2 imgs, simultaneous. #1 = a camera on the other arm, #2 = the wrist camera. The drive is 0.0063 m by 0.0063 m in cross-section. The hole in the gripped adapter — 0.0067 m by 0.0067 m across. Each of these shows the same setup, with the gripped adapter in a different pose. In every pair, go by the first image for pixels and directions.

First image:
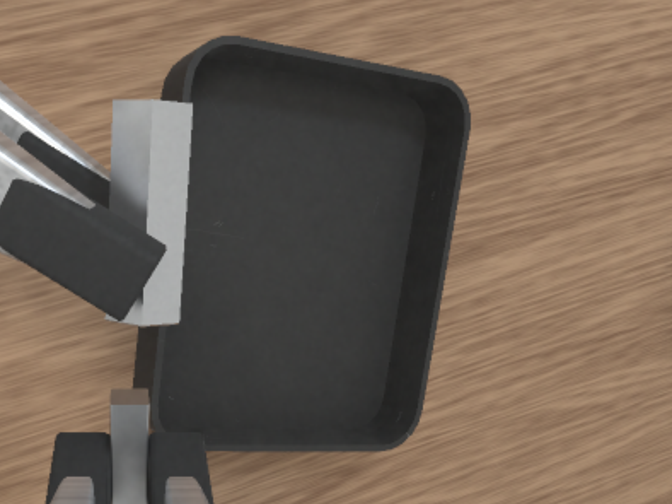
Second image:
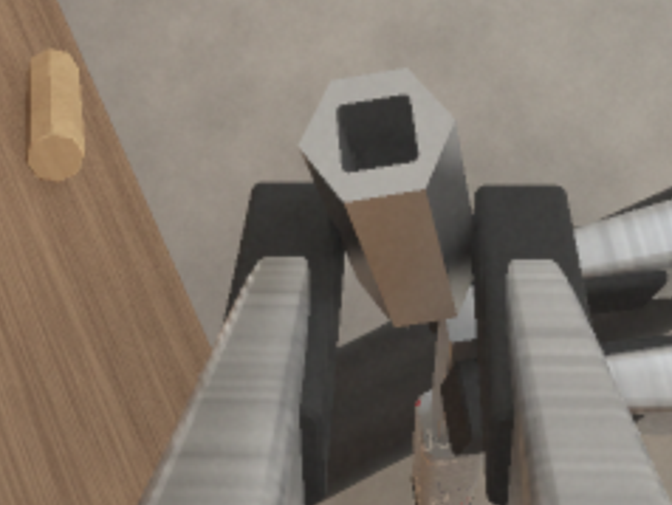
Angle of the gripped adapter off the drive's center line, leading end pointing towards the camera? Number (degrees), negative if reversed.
7
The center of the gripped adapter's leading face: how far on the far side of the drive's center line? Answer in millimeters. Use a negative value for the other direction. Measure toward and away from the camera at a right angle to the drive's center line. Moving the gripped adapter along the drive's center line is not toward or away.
6.2

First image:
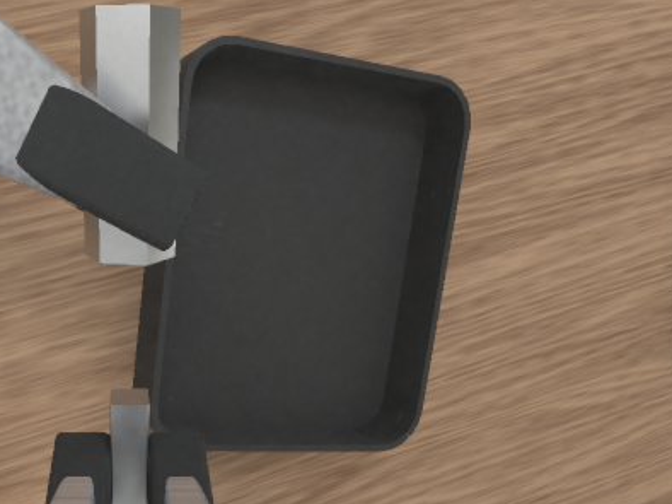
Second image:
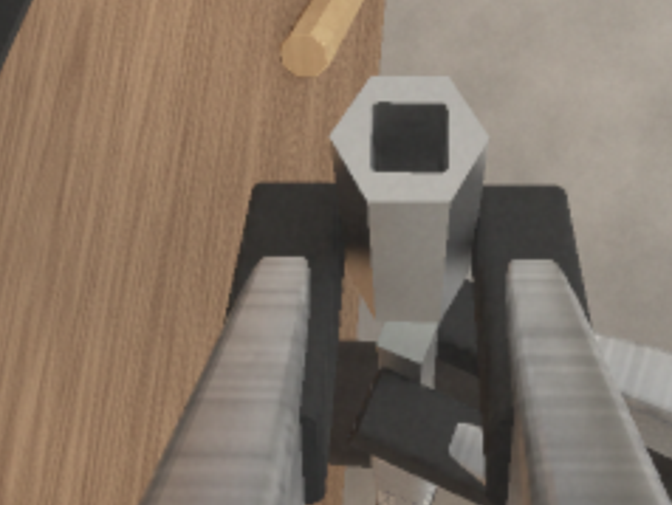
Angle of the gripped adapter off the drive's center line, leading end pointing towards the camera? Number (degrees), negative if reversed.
0
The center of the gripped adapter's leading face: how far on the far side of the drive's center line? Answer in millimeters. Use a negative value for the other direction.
0.1
